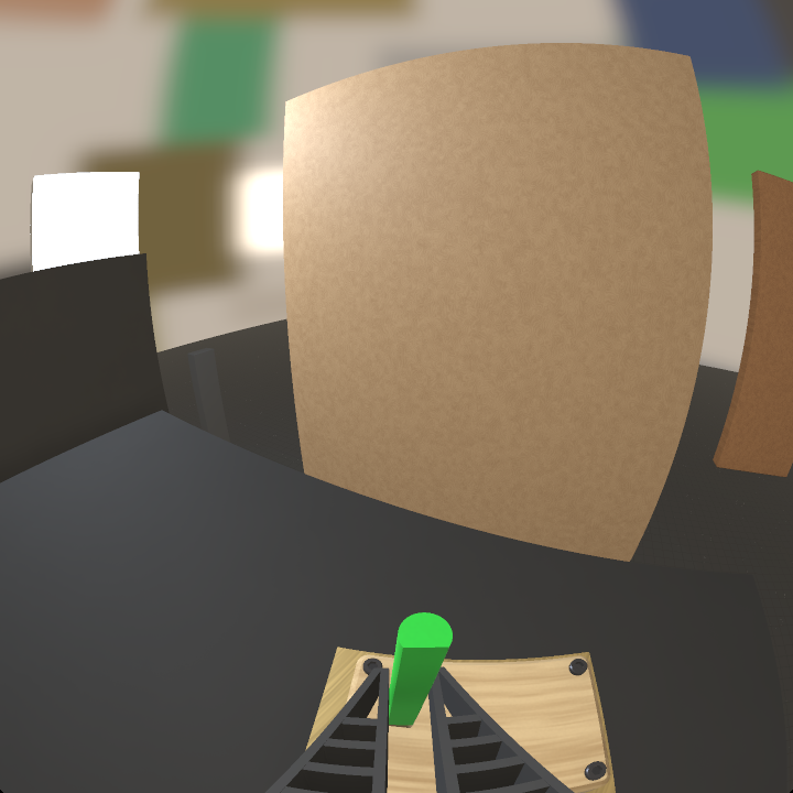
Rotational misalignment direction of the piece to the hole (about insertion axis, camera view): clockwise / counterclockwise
counterclockwise
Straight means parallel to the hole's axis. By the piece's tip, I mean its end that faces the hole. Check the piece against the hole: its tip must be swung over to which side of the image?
Right
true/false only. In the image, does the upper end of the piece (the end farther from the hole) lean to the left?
false
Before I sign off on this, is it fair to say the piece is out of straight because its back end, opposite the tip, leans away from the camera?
No
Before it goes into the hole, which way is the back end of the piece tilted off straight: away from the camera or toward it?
The back end is tilted 3.2° toward the camera.
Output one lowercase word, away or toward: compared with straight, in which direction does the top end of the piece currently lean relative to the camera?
toward
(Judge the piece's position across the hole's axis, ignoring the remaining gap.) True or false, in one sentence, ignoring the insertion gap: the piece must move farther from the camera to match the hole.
True, it must move farther from the camera.
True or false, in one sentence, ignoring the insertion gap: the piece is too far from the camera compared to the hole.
False, it is not too far from the camera.
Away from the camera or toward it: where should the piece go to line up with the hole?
Away from it
